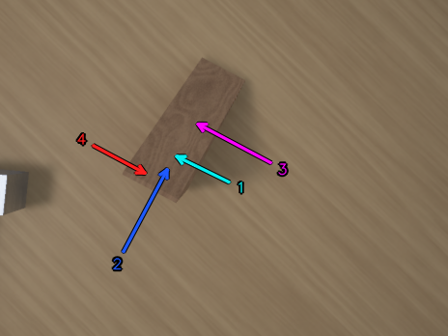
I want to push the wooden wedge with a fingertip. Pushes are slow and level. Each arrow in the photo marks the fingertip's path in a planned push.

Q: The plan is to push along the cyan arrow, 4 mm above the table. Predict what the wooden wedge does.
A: It slides, and turns clockwise by about 30° (seen from above).
